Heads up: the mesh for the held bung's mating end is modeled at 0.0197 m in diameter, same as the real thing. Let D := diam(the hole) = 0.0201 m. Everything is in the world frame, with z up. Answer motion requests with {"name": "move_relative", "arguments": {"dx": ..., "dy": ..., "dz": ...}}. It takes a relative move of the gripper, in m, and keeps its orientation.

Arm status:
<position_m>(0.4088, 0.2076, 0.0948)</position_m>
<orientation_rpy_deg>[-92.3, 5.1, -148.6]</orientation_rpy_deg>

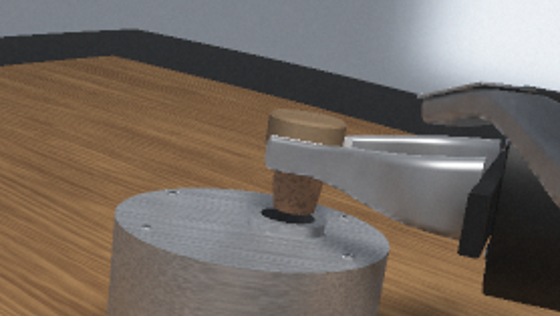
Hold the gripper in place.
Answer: {"name": "move_relative", "arguments": {"dx": 0.0000, "dy": 0.0000, "dz": 0.0000}}
